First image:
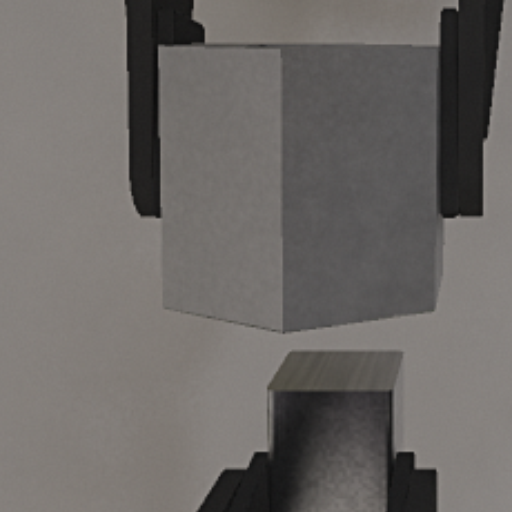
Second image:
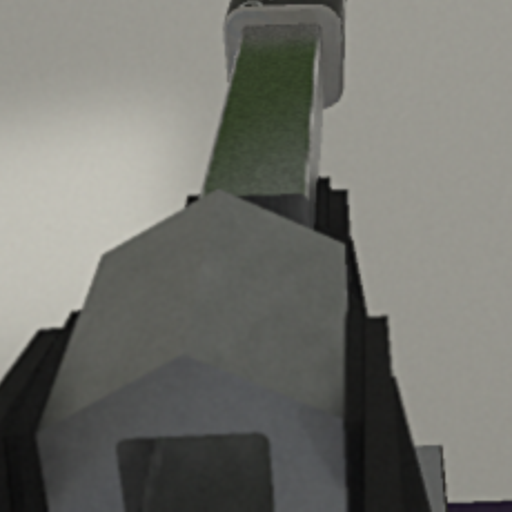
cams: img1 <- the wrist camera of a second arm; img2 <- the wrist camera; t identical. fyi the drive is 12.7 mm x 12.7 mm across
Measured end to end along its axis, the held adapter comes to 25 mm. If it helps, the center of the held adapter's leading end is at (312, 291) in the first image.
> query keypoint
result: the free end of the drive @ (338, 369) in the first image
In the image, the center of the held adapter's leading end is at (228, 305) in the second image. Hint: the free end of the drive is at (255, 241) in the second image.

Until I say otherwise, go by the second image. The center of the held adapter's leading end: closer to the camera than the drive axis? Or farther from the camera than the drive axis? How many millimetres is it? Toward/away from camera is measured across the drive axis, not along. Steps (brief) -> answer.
The second image: leading end at (228, 305), drive at (255, 241)
The first image: leading end at (312, 291), drive at (338, 369)
Let g be the gap along the axis, d the offset away from the second image's camera, and s the offset to the right in the second image
s ≈ -1.8 mm
In the second image it looks 7.0 mm out along the axis: 0.58 g + 0.81 d + 0.01 s = 7.0
In the first image it looks 7.9 mm out along the axis: 0.95 g - 0.3 d - 0.11 s = 7.9
Solving: g = 8.8 mm, d = 2.3 mm
=> 2.3 mm farther
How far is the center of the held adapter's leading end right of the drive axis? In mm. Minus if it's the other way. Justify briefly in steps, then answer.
Leading end at (228, 305), drive at (255, 241)
Gap along the axis ≈ 8.9 mm
Pushed straight on, it lands at (237, 255)
Its miss has a component of 15.5 px left
Scale that way ≈ 8.54 px/mm
Offset = 15.5 / 8.54 = 1.8 mm
=> -1.8
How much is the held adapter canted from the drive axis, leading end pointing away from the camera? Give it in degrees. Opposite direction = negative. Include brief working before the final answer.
Leading end at (228, 305)
20 mm back along its center line: (205, 449)
If it were straight, that would be at (203, 450)
The difference has a component of 1.3 px closer to the camera
At about 8.53 px/mm, that's 1.3 / 8.53 = 0.2 mm
Its back end leans asin(0.2 / 20) = 1° that way, so its leading end points farther from the camera
=> 1
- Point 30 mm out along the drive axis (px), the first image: (334, 83)
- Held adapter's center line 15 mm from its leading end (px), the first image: (312, 145)
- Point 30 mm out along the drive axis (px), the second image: (224, 442)
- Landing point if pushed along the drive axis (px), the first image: (314, 375)
